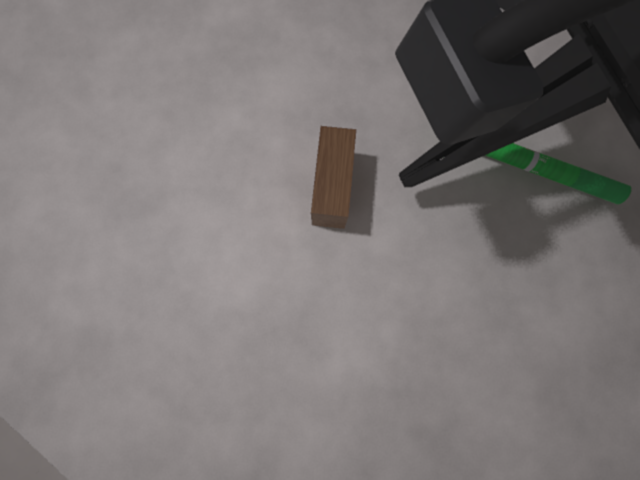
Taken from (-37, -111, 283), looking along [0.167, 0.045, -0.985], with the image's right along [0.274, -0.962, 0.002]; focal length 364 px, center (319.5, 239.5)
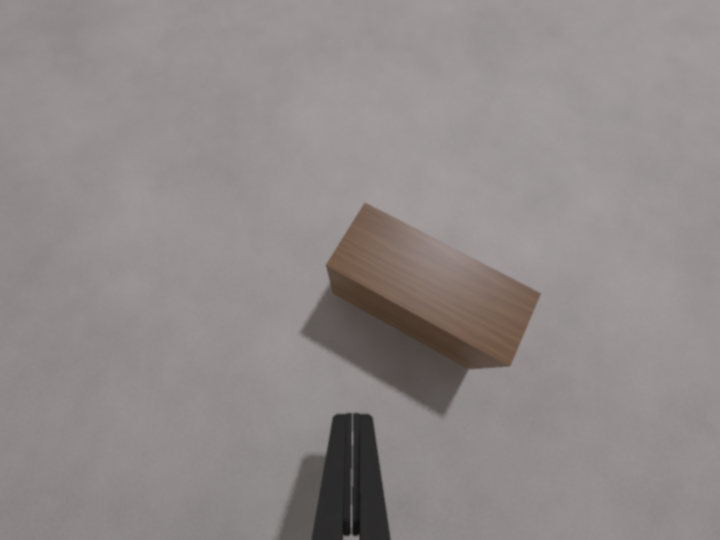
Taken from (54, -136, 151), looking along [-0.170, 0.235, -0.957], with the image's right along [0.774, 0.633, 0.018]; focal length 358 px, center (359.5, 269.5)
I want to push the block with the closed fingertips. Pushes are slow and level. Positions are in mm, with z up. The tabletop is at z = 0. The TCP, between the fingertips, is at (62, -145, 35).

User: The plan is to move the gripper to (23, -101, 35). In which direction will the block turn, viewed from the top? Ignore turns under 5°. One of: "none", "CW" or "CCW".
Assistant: CW
